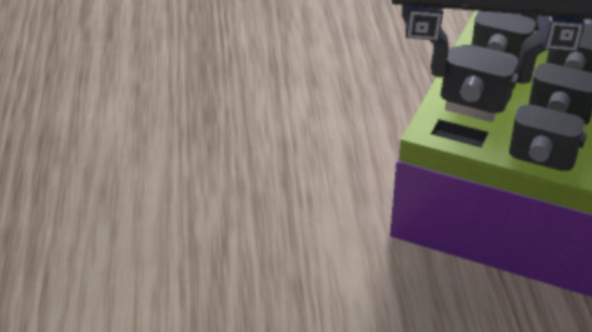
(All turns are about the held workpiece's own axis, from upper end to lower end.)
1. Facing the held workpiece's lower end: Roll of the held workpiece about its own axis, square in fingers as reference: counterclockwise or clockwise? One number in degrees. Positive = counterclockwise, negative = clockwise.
18
